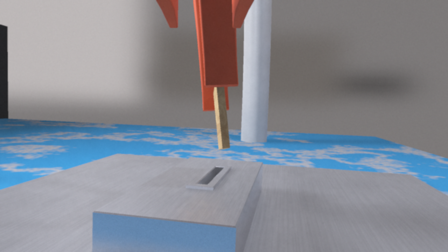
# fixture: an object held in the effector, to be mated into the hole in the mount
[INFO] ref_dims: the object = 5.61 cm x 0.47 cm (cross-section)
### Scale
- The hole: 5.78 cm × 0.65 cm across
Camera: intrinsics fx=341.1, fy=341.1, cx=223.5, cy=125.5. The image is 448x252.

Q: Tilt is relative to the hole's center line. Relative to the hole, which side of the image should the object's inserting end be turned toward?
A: Left
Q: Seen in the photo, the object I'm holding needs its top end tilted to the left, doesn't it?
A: No
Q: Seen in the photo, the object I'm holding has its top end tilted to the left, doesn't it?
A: Yes
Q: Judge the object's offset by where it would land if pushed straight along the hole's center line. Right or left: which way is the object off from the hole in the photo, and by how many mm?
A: Right, 8 mm
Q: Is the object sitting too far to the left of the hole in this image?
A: No
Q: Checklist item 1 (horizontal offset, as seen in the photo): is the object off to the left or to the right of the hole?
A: Right
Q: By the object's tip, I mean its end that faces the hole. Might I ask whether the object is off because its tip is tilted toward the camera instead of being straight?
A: Yes
